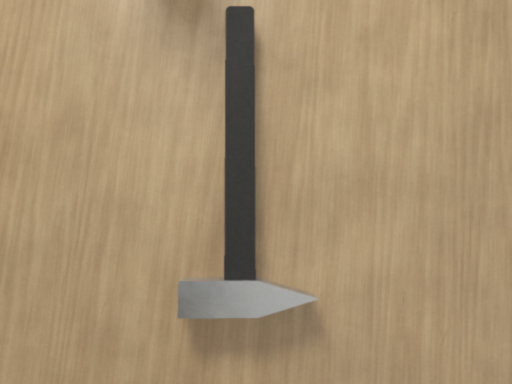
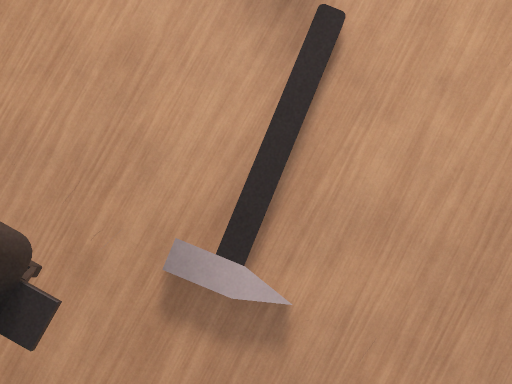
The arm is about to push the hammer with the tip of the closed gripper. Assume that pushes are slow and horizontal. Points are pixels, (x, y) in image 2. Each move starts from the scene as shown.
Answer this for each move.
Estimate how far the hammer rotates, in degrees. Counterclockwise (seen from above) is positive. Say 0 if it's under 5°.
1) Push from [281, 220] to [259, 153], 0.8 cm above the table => 19
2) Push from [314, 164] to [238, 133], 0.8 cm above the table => 28
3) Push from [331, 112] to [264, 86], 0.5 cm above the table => 19
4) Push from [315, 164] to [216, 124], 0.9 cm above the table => 36
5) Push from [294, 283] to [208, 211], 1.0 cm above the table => 47
